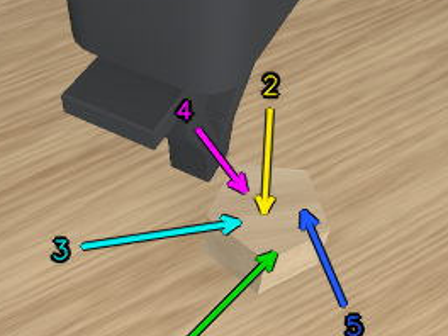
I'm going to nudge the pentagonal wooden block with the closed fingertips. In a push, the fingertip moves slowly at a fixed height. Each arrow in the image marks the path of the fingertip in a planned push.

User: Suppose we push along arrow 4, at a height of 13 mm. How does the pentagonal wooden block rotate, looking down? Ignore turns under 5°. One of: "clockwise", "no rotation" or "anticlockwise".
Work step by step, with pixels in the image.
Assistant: The push goes from (198, 130) to (244, 190).
In the image, it goes mostly down.
The center of mass is at (264, 225). Projected to the push's height, it's at (266, 219).
The push's line passes through the center of mass.
Pushing down, through the center of mass, slides it with almost no turn.
Answer: no rotation
